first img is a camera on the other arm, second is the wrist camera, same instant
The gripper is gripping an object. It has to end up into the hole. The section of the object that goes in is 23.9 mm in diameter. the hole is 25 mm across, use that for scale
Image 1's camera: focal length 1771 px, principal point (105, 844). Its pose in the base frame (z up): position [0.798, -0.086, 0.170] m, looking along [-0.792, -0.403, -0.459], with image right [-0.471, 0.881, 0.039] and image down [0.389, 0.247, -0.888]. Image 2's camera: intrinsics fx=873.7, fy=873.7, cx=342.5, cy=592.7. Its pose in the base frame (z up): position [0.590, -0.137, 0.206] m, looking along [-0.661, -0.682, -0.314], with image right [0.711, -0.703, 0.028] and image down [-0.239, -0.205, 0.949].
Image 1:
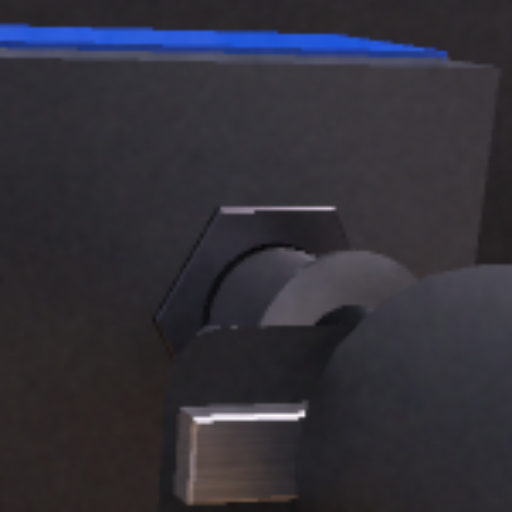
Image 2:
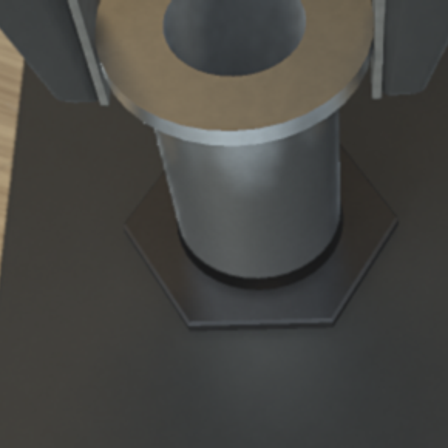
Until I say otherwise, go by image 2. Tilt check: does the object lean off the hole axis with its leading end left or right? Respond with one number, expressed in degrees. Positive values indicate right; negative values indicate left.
0.0
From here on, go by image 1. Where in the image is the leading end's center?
(274, 320)
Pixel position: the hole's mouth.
(269, 318)
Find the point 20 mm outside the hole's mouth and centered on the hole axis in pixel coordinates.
(316, 342)
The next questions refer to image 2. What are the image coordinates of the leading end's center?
(259, 210)
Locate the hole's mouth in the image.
(260, 220)
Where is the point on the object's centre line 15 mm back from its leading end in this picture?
(248, 126)
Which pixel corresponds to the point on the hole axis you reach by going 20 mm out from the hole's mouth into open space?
(246, 107)
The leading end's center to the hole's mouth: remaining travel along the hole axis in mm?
2.0 mm
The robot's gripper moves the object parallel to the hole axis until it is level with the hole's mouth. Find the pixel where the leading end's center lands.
(260, 220)
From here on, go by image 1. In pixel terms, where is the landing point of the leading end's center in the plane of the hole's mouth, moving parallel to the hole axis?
(270, 318)
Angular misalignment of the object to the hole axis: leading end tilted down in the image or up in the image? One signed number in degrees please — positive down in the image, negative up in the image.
-0.1
